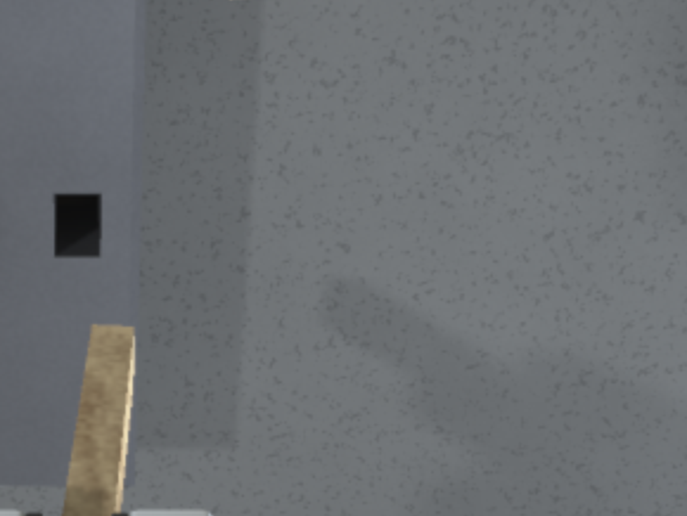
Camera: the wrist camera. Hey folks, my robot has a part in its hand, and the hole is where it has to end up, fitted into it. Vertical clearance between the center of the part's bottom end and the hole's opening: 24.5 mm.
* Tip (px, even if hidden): [112, 352]
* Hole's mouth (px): [77, 226]
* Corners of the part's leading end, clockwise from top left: [96, 326], [130, 327], [129, 379], [96, 377]
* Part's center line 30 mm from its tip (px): [93, 504]
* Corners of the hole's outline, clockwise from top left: [53, 194], [100, 194], [100, 257], [54, 257]
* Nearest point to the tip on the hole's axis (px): [77, 316]
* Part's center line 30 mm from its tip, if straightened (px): [119, 504]

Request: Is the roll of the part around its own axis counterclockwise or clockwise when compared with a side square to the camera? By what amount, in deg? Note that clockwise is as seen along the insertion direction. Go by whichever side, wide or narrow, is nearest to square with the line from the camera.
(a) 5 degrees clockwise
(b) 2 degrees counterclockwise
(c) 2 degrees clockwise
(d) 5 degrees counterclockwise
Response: d

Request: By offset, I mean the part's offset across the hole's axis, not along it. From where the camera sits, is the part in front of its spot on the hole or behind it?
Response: behind

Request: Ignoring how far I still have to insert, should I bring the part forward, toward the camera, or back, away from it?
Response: I should bring it forward.

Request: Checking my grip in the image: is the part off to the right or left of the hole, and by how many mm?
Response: Right, 4.3 mm

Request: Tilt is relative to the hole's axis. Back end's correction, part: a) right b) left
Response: a

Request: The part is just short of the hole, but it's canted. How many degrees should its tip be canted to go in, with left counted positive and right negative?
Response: +5°

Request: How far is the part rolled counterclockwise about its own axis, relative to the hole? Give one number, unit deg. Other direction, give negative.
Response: 0
